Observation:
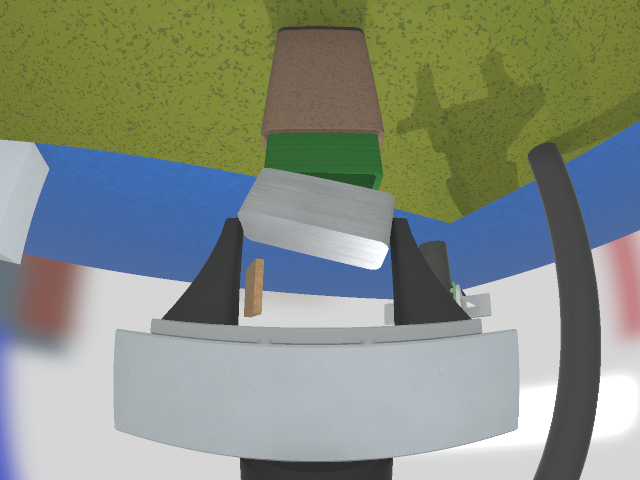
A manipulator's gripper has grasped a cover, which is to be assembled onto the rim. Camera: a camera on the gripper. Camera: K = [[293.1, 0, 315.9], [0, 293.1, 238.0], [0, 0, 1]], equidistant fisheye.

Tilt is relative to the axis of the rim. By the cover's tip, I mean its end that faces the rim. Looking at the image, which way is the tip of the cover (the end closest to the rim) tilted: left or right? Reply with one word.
right
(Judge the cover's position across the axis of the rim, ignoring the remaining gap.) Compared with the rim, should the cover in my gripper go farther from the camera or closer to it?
It should go farther from the camera.
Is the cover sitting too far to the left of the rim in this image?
No
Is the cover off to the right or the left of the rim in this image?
The right
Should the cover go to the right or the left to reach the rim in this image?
The left
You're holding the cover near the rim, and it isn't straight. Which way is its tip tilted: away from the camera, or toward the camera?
away
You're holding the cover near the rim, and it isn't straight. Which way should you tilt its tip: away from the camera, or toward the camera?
toward
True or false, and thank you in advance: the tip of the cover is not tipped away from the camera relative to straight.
False
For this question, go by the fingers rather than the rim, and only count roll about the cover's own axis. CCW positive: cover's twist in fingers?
-1.8°
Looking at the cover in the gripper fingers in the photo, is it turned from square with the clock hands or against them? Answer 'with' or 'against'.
with
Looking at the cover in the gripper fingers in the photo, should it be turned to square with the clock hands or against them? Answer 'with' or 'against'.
against
